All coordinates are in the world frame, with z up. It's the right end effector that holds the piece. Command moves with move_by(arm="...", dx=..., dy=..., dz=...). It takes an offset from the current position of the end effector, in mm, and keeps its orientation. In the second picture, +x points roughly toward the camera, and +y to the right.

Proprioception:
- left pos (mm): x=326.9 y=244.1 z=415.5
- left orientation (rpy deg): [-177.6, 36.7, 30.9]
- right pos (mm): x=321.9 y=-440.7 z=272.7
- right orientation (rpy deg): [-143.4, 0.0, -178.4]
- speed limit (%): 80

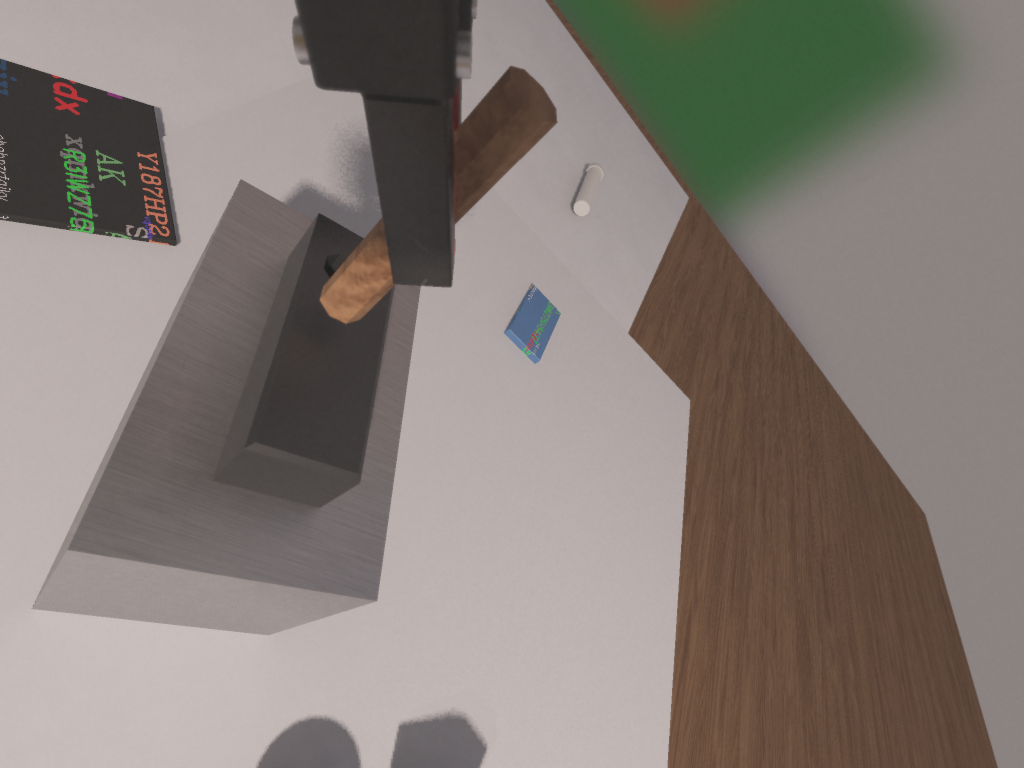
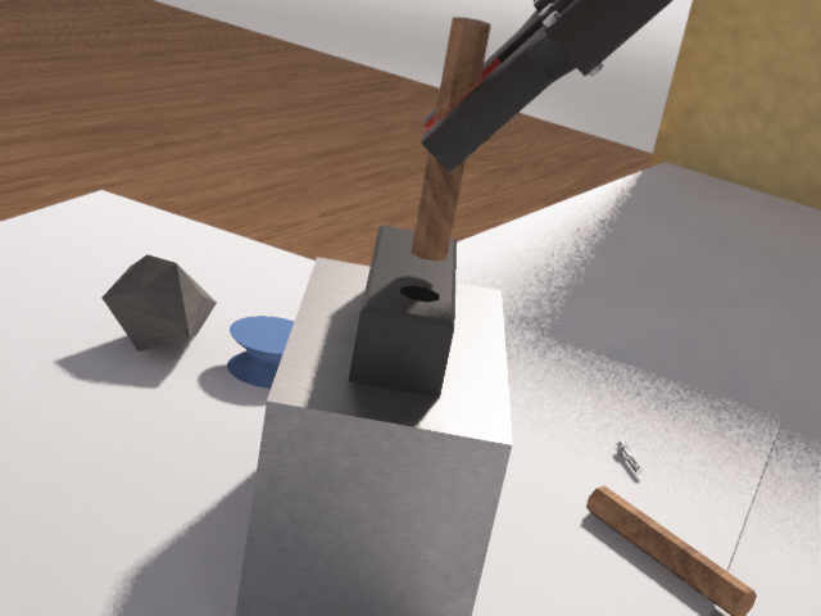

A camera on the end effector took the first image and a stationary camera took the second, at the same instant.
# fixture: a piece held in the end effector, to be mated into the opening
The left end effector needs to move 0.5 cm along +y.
move_by(arm="left", dx=0.0, dy=5.0, dz=0.0)
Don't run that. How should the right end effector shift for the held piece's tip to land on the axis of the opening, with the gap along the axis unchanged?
move_by(arm="right", dx=16.6, dy=-0.5, dz=0.0)
